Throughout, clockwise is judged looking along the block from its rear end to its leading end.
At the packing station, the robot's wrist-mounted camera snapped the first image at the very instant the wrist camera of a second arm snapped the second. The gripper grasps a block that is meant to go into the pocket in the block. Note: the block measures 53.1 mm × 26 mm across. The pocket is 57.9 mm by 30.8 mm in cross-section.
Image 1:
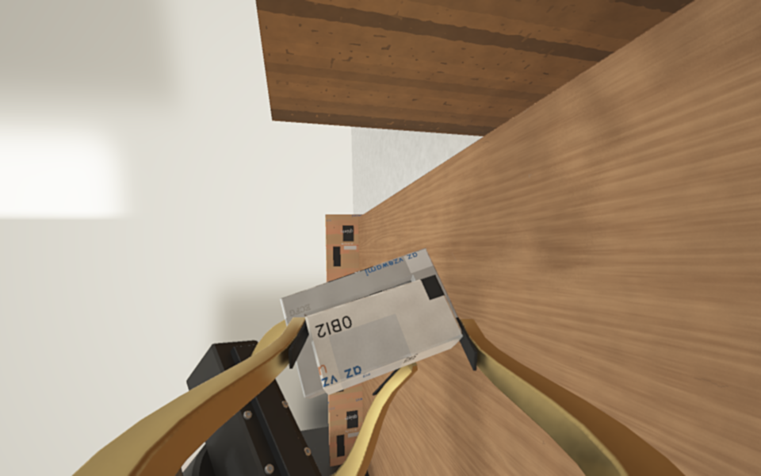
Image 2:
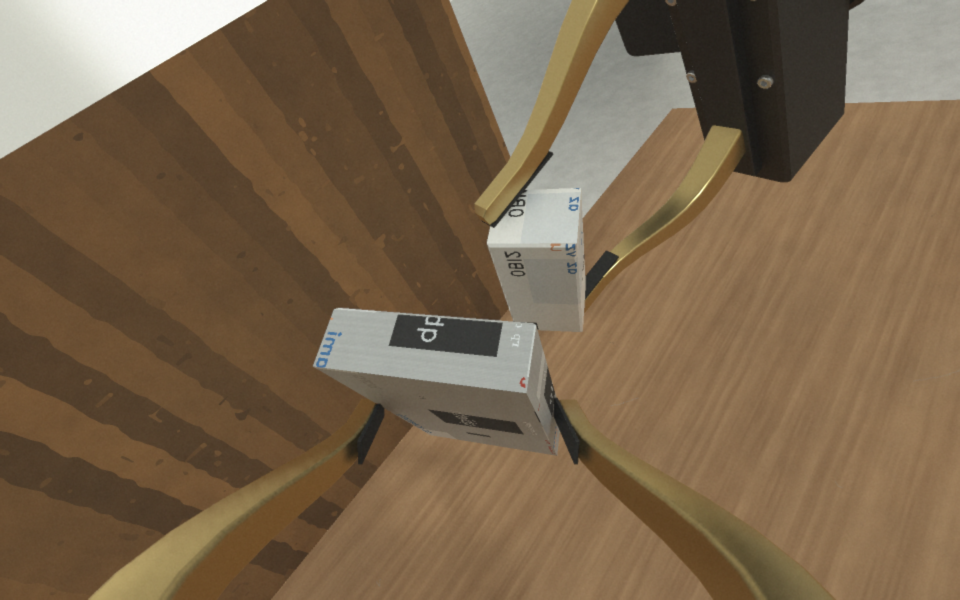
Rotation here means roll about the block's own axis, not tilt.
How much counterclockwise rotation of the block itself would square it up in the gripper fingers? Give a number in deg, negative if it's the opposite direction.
-20.6
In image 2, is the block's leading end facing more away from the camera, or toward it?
Toward
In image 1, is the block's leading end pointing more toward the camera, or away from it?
Away
